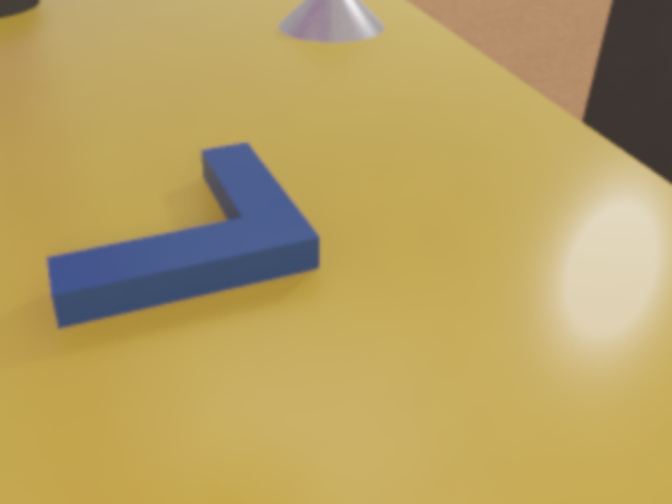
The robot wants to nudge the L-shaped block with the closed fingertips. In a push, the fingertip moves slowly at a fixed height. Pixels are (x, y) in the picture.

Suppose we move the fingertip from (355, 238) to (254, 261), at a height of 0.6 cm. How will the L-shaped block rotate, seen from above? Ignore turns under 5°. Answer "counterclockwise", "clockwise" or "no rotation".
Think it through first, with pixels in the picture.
In the picture, it goes mostly left.
The center of mass is at (211, 232).
The push's line passes below the center of mass.
Pushing left, below the center of mass, turns it clockwise.
Answer: clockwise
